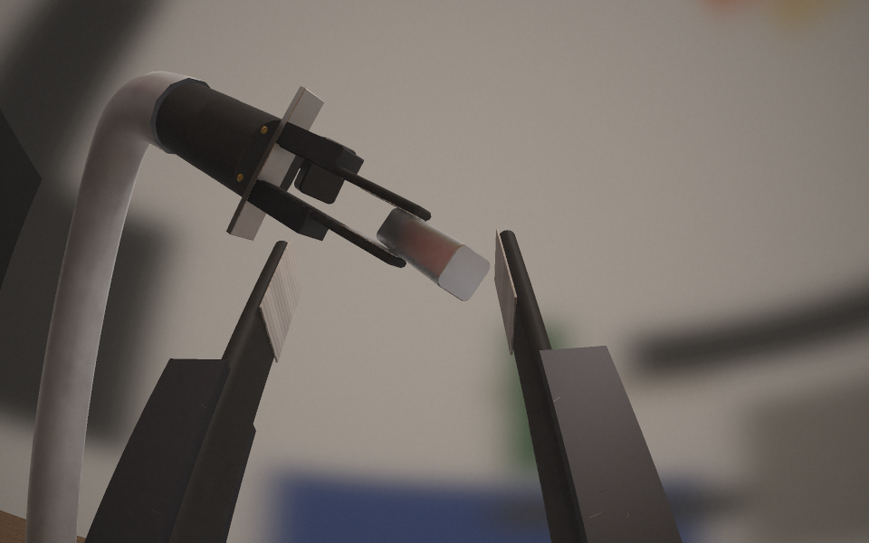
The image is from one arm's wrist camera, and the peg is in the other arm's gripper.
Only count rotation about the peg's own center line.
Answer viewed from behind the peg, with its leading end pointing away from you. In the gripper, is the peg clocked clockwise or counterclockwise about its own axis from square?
Counterclockwise
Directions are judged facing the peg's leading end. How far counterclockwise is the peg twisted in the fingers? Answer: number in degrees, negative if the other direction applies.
-6.7
